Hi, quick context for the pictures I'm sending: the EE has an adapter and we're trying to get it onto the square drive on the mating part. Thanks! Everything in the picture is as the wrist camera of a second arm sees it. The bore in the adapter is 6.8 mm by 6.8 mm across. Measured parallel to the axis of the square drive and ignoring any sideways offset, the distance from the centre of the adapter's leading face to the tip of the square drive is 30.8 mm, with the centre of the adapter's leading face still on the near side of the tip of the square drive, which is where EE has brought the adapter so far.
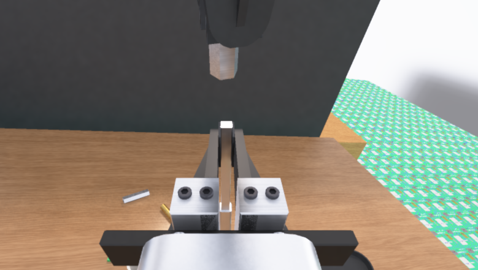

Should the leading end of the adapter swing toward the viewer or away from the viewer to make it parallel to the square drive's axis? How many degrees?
13 degrees toward
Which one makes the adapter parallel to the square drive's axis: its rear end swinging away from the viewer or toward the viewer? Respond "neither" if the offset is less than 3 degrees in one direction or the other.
away
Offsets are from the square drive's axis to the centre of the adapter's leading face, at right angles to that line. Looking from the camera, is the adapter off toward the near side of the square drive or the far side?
Near side
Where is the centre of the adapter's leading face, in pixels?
(223, 72)
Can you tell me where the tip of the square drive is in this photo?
(226, 124)
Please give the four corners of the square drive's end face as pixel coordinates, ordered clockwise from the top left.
(220, 121), (231, 121), (232, 127), (220, 127)
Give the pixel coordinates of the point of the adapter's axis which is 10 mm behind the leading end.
(223, 52)
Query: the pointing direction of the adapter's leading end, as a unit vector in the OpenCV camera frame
[0.00, 0.64, 0.77]
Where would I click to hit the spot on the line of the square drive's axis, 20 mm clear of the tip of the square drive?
(226, 91)
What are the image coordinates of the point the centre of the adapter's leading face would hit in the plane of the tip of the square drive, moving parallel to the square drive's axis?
(223, 127)
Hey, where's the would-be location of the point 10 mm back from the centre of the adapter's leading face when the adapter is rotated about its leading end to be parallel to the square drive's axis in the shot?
(223, 50)
